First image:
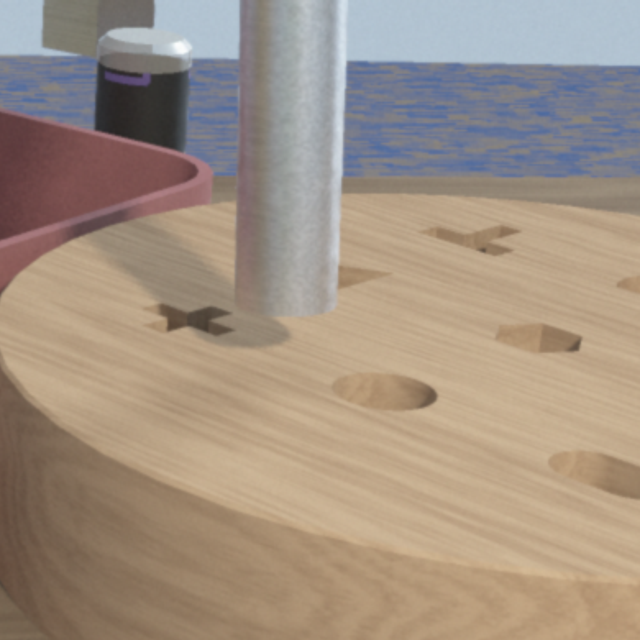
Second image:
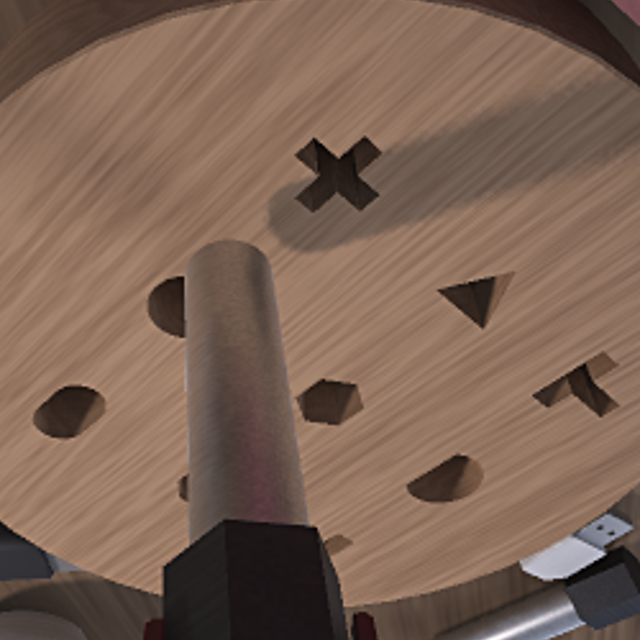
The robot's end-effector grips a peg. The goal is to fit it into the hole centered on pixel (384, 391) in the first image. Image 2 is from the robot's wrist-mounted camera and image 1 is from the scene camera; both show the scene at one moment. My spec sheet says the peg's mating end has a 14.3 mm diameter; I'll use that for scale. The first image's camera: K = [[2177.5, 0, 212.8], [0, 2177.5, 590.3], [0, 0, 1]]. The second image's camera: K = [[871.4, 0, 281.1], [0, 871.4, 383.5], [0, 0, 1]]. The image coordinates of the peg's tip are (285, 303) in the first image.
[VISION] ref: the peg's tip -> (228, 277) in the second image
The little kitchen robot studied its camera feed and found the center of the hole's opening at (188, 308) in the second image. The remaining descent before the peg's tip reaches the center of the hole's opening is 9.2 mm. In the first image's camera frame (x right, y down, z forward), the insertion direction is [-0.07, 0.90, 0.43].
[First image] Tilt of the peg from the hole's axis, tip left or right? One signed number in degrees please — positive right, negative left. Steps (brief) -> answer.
Tip at (285, 303)
30 mm back along its center line: (291, 84)
If it were straight, that would be at (304, 87)
The difference has a component of 13.4 px left
At about 7.5 px/mm, that's 13.4 / 7.5 = 1.8 mm
Its rear end leans asin(1.8 / 30) = 3° that way, so its tip points right
So: 3

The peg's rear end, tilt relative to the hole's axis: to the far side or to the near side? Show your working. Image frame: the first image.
Tip at (285, 303)
30 mm back along its center line: (291, 84)
If it were straight, that would be at (304, 87)
The difference has a component of 2.6 px to the far side
At about 1.68 px/mm, that's 2.6 / 1.68 = 1.5 mm
Its rear end leans asin(1.5 / 30) = 3° that way, so its tip points to the near side
So: Far side

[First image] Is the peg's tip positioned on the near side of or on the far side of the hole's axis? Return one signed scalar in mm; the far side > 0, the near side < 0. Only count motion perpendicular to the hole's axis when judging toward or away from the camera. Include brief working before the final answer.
The first image: tip at (285, 303), hole at (384, 391)
The second image: tip at (228, 277), hole at (188, 308)
Let g be the gap along the axis, d the offset away from the first image's camera, and s the offset to the right in the first image
s ≈ -14.8 mm
In the first image it looks 10.7 mm out along the axis: 0.94 g + 0.34 d + 0.01 s = 10.7
In the second image it looks 6.2 mm across the axis (right is positive): 1.0 d + 0.02 s = 6.2
Solving: g = 9.2 mm, d = 6.5 mm
So: 6.5

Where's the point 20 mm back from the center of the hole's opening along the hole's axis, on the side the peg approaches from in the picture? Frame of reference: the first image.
(400, 251)

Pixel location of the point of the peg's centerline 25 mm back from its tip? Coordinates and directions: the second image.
(237, 380)

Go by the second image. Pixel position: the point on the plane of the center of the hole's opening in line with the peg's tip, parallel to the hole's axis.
(229, 243)

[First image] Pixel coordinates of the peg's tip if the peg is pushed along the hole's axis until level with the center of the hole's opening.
(280, 365)
